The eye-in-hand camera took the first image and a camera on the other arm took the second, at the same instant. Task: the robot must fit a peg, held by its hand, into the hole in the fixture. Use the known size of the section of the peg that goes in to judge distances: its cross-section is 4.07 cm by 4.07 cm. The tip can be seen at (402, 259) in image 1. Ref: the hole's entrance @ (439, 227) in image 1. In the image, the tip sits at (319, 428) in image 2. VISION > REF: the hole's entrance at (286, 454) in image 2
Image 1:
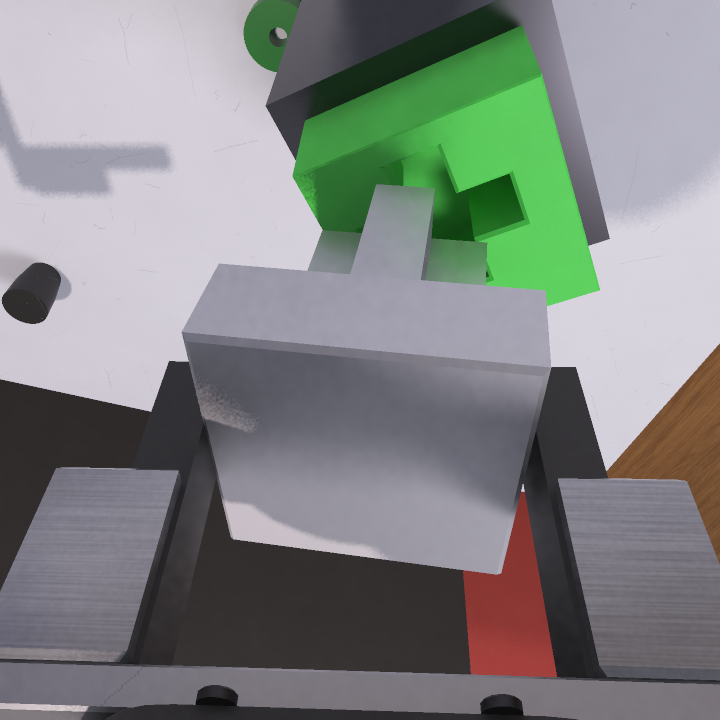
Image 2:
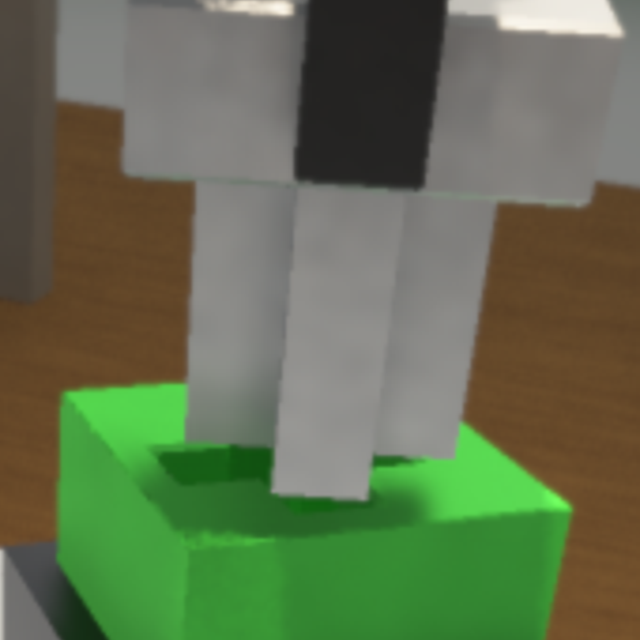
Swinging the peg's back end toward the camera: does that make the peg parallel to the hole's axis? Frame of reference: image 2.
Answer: No

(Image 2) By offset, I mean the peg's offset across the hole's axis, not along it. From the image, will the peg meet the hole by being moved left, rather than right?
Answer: Yes

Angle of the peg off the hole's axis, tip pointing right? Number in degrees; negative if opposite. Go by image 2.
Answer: 0.7

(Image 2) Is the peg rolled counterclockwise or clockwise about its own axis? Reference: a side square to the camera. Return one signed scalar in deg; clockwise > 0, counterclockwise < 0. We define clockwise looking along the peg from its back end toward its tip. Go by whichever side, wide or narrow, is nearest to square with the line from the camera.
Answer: -2.8

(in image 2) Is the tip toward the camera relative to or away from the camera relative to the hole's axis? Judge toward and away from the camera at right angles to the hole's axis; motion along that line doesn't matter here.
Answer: Toward

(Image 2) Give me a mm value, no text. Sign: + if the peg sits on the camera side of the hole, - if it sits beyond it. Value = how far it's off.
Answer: 9.1

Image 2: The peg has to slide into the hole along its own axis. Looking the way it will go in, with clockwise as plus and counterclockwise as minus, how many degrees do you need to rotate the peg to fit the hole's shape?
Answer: -23.9°

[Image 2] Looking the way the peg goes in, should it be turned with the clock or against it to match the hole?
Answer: Against it
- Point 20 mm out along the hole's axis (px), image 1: (443, 273)
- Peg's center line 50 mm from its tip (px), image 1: (375, 399)
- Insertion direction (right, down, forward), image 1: [0.04, -0.69, 0.73]
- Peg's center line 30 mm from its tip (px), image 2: (338, 239)
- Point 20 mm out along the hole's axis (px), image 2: (299, 333)
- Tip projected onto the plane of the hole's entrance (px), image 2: (313, 480)
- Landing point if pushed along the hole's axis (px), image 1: (402, 241)

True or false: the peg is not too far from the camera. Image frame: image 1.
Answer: False
